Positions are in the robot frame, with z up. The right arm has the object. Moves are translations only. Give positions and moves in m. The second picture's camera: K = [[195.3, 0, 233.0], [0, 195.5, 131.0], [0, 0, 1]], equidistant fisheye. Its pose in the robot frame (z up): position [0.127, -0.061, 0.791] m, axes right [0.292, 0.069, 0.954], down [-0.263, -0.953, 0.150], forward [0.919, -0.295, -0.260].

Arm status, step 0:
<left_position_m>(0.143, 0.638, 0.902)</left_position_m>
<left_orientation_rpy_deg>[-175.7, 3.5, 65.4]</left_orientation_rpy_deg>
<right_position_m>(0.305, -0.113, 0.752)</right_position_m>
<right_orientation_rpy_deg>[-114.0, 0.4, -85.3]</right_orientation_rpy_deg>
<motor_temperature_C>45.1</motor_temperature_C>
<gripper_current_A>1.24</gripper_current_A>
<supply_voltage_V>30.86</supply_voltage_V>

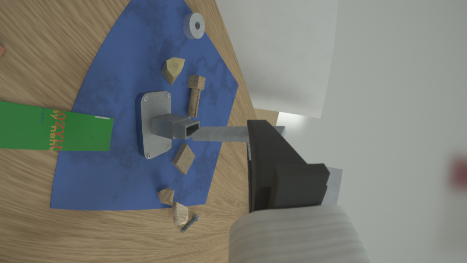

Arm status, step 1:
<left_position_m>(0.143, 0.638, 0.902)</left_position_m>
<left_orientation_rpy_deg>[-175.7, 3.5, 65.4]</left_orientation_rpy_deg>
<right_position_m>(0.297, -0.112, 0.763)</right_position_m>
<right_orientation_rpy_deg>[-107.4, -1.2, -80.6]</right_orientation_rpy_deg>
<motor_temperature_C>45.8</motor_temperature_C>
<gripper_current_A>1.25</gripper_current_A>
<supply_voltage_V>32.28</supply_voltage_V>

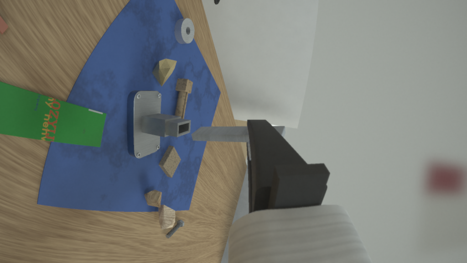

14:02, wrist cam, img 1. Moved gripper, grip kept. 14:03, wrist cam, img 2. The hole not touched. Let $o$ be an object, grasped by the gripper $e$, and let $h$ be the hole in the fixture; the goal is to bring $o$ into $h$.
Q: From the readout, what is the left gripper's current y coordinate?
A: 0.638 m
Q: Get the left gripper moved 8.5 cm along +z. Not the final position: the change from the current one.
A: (0.000, 0.000, 0.085)
